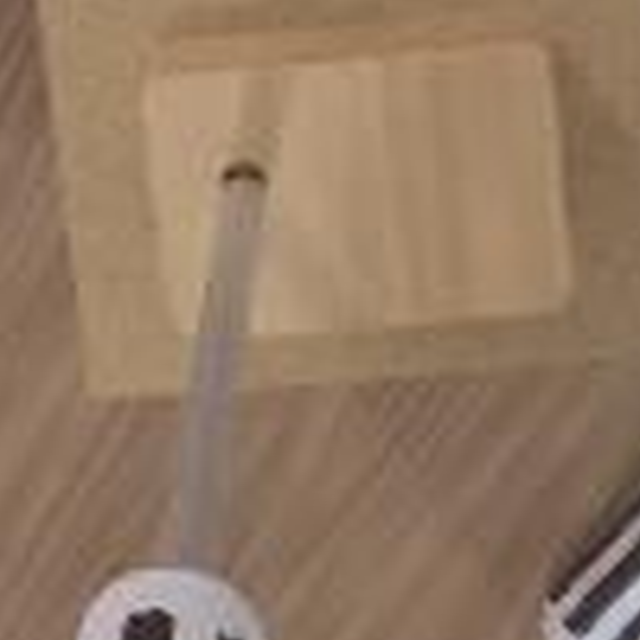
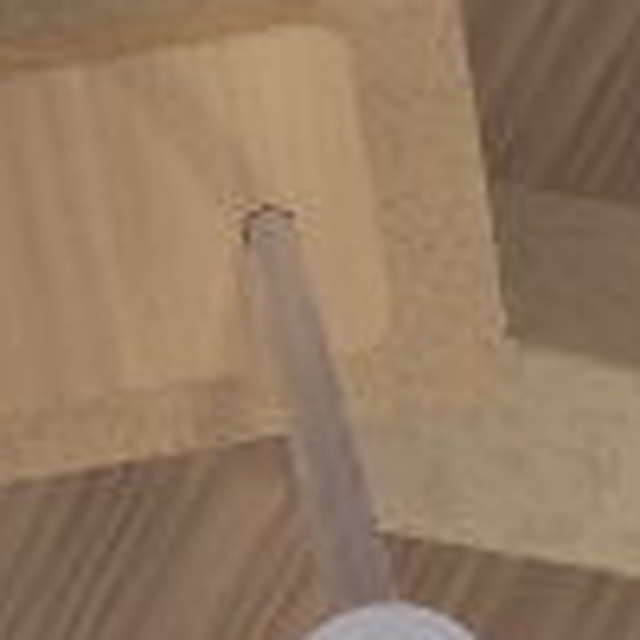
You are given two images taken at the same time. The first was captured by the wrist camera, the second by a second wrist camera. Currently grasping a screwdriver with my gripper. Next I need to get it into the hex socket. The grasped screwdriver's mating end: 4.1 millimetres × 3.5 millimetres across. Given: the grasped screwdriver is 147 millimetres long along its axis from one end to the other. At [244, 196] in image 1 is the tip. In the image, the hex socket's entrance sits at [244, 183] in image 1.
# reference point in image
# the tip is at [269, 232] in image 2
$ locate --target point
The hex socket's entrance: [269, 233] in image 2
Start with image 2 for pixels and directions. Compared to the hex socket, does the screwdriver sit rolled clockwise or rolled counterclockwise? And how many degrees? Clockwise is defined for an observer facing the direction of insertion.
Unclear from this view: somewhere between 26 degrees clockwise and 4 degrees counterclockwise. I'd look again from closer, or from another side.
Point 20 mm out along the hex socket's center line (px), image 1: [230, 268]
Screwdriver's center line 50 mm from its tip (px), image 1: [206, 433]
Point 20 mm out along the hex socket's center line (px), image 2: [291, 317]
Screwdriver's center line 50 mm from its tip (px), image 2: [330, 474]
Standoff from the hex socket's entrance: 2 mm
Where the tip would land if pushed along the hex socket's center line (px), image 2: [267, 226]
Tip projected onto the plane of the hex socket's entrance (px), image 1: [245, 189]

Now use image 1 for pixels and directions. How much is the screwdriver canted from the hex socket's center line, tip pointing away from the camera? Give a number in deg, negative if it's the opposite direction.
0
